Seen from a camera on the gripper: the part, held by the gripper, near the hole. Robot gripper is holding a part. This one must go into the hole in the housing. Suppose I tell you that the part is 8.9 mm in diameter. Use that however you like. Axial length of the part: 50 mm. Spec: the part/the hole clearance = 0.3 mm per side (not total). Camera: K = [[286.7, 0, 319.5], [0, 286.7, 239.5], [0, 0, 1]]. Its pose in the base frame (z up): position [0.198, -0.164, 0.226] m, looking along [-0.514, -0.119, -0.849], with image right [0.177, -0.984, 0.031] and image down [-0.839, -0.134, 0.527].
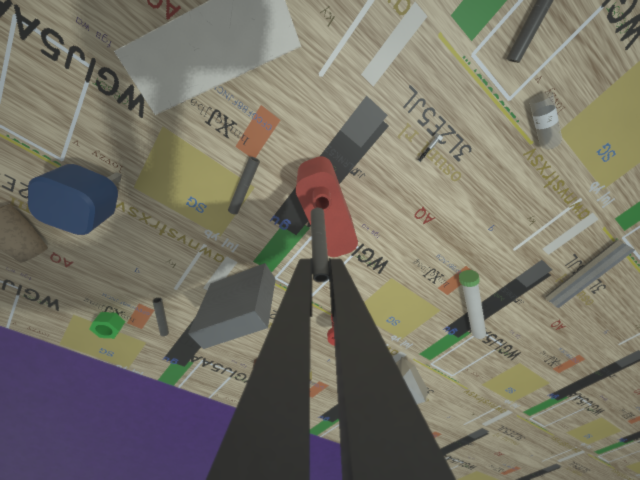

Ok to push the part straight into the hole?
Not yet. Tilt the part's rear end 17° to the near side, pivoting on its tip. Move the part 4 mm right and 2 mm to the near side. Then push it straight in.
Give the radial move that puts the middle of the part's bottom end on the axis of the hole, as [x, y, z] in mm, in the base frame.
[3.2, -2.9, 0.0]
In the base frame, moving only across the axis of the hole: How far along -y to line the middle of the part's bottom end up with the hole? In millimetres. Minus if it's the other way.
+3
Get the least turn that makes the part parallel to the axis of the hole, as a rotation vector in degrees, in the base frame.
[-4, 16, 0]
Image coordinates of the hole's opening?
(322, 203)
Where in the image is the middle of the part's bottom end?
(317, 212)
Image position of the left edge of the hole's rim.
(315, 203)
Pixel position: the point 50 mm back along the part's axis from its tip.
(321, 278)
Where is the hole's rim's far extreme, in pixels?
(322, 209)
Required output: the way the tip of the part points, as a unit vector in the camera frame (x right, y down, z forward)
[-0.05, -0.75, 0.66]
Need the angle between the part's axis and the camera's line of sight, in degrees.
43°
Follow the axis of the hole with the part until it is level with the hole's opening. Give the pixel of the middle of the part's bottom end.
(317, 206)
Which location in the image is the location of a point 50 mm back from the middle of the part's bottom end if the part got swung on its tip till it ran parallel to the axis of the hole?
(319, 257)
